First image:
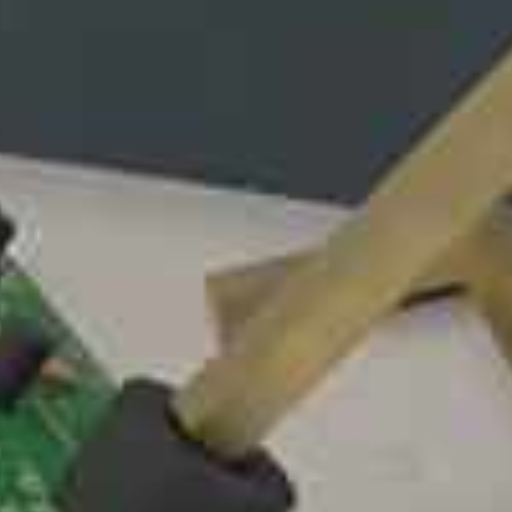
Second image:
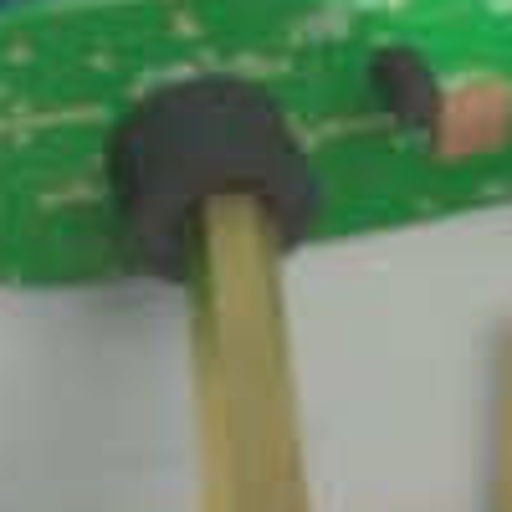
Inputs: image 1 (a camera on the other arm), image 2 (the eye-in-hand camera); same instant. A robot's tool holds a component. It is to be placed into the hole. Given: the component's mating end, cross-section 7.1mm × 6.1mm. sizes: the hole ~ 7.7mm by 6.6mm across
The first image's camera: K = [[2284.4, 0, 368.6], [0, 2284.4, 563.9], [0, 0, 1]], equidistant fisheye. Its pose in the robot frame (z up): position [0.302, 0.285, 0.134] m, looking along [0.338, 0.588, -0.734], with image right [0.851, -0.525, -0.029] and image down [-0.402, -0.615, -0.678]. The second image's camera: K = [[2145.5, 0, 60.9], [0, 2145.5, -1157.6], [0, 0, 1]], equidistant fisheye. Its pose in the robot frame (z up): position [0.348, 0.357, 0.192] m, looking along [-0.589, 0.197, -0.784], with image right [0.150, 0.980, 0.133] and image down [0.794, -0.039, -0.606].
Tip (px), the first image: x=205, y=430
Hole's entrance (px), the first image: x=211, y=441
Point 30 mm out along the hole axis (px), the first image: x=455, y=104
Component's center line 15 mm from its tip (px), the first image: x=345, y=289
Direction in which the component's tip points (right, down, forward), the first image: [-0.67, 0.63, 0.40]
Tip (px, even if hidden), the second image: x=228, y=216
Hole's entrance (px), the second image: x=226, y=221
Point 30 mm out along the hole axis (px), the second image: x=343, y=497
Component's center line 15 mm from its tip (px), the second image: x=241, y=353
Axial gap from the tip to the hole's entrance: 0.1 cm
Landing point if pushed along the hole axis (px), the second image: x=225, y=210
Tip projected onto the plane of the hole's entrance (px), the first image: x=199, y=438

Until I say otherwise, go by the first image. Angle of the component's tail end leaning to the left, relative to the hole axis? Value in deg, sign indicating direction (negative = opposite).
-8

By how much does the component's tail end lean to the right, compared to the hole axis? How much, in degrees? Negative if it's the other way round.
8

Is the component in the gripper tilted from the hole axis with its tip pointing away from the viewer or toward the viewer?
Away

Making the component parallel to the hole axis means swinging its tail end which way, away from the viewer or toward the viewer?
Away

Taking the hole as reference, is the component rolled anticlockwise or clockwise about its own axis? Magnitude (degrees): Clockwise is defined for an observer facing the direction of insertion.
0 deg

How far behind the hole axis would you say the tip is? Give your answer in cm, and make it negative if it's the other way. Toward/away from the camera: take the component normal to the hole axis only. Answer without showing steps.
-0.1
